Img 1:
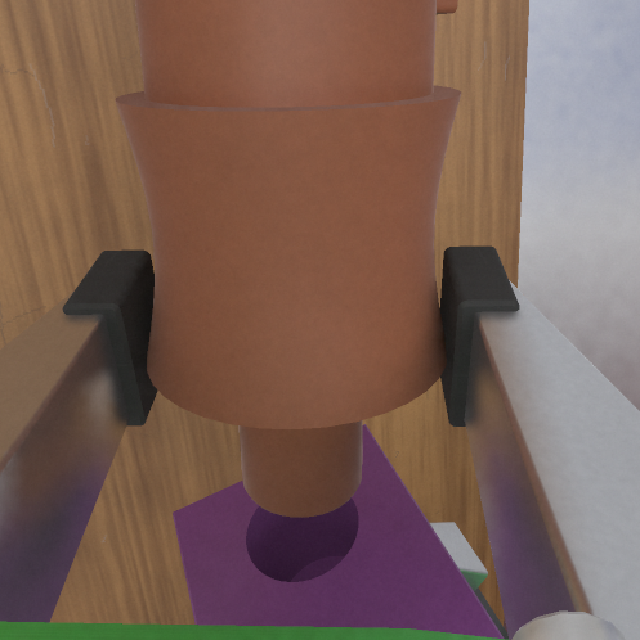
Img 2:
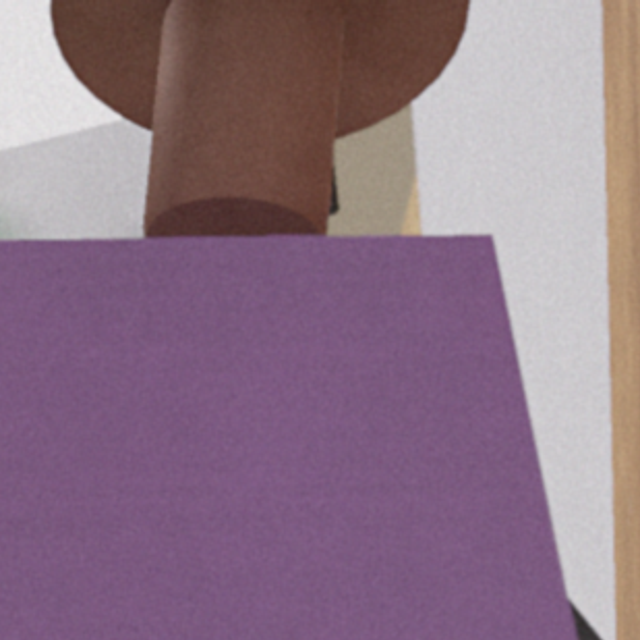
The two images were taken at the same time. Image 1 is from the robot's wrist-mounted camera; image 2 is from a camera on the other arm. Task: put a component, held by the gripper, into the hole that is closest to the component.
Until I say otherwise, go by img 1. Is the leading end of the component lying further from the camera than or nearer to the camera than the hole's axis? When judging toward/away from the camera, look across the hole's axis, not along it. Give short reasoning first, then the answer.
Img 1: tip at (302, 477), hole at (302, 526)
Img 2: tip at (232, 243), hole at (263, 371)
Let g be the gap along the axis, d the offset away from img 1's camera, and s the offset to the right in img 1
s ≈ 2.7 mm
In img 1 it looks 6.4 mm out along the axis: 0.62 g + 0.78 d - 0.01 s = 6.4
In img 2 it looks 12.4 mm out along the axis: 0.82 g - 0.09 d + 0.56 s = 12.4
Solving: g = 13.0 mm, d = -2.1 mm
=> Nearer
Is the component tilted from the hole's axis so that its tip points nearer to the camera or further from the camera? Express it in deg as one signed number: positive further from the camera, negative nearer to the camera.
-8
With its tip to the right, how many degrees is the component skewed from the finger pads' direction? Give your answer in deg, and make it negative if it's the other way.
-1
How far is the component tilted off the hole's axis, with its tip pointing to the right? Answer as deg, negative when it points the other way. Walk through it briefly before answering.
Tip at (302, 477)
50 mm back along its center line: (292, 147)
If it were straight, that would be at (199, 181)
The difference has a component of 104.0 px to the right
At about 8.37 px/mm, that's 104.0 / 8.37 = 12.4 mm
Its tail end leans asin(12.4 / 50) = 14° that way, so its tip points to the left
=> -14
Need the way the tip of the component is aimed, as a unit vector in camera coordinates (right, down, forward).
[0.02, 0.95, 0.32]
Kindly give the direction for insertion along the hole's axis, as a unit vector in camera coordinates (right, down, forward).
[0.21, 0.84, 0.50]
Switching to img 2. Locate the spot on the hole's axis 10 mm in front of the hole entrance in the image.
(254, 286)
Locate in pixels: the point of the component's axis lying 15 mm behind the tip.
(245, 101)
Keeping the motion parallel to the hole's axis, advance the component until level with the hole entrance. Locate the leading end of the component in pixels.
(242, 355)
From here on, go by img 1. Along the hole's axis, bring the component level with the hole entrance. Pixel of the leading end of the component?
(321, 531)
